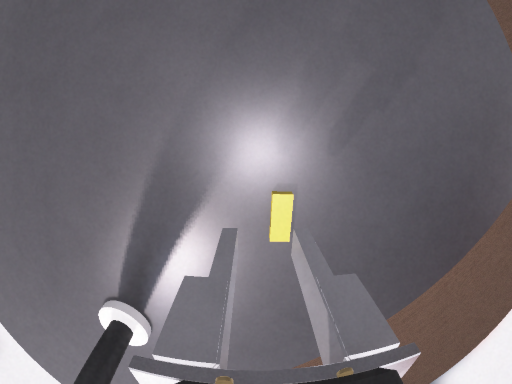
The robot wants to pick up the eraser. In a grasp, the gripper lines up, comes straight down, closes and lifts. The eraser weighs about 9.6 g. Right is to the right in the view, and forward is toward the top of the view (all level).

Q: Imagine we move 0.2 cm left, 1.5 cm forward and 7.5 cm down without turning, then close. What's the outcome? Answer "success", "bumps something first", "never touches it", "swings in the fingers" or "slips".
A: bumps something first

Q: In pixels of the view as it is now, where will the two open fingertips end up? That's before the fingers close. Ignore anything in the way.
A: (239, 193) and (278, 193)

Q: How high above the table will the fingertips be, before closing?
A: 0.6 cm

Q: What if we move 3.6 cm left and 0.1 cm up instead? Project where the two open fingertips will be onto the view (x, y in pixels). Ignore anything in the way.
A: (187, 241) and (240, 243)

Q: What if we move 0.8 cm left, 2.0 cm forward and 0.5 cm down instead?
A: (225, 212) and (280, 213)

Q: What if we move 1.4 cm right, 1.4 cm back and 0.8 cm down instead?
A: (258, 253) and (307, 252)

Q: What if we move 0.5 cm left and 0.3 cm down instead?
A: (231, 239) and (284, 240)

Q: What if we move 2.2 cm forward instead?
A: (237, 212) and (293, 212)

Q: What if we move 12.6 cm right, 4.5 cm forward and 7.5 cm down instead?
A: (363, 164) and (391, 166)

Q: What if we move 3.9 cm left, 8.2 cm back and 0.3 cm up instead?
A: (197, 321) and (240, 324)

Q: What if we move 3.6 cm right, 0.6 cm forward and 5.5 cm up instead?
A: (306, 280) and (375, 274)
